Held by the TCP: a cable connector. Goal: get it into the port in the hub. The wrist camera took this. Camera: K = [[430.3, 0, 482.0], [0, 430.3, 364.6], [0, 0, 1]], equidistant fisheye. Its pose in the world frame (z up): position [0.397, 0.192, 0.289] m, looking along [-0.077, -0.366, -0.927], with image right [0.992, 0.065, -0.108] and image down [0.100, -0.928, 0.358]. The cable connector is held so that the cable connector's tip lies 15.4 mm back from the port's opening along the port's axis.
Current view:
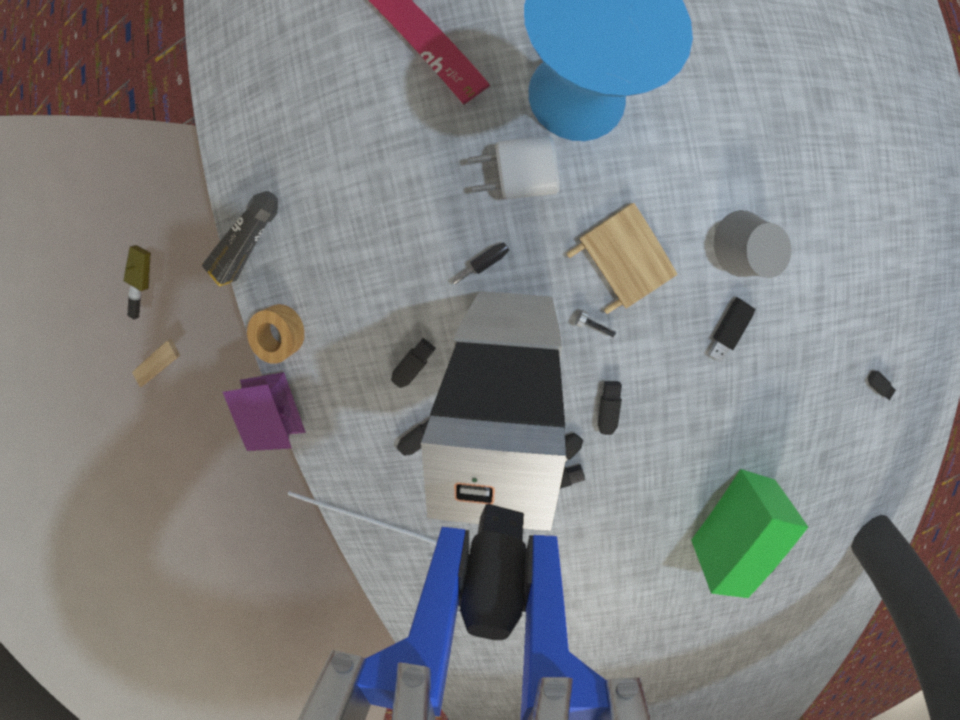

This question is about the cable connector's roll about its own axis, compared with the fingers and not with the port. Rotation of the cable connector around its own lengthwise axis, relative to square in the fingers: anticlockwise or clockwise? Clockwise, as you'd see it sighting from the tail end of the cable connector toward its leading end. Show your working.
Across its leading end, its midline runs from (482, 510) to (520, 519)
Square in the fingers, that would run from (481, 513) to (522, 516)
So it's rolled about 14° clockwise
Answer: Clockwise
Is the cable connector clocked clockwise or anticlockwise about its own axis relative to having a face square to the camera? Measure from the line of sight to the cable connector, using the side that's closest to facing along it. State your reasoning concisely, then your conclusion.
Across its leading end, its midline runs from (482, 510) to (520, 519)
Square to the camera, that would run from (481, 513) to (522, 516)
So it's rolled about 14° clockwise
Answer: Clockwise
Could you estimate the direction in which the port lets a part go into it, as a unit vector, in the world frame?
[0.00, 0.14, -0.99]
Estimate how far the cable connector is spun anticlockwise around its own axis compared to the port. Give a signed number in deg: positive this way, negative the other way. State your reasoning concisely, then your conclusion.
Across its leading end, its midline runs from (482, 510) to (520, 519)
Matched to the port, that would run from (481, 513) to (522, 516)
So it's rolled about 14° clockwise
Answer: -14
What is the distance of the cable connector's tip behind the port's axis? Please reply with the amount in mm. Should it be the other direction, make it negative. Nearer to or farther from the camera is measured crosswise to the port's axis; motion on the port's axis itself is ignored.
-8.5
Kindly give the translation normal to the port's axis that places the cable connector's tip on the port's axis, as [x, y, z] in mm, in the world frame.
[-10.2, -8.0, -1.1]
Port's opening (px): (474, 493)
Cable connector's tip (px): (501, 515)
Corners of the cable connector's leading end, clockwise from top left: (486, 502), (525, 512), (516, 527), (479, 517)
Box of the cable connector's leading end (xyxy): [479, 502, 525, 527]
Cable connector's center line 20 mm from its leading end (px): (496, 567)
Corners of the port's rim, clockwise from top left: (455, 483), (493, 487), (492, 503), (456, 499)
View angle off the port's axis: 47 degrees
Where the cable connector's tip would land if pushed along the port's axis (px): (505, 480)
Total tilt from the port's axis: 0 degrees
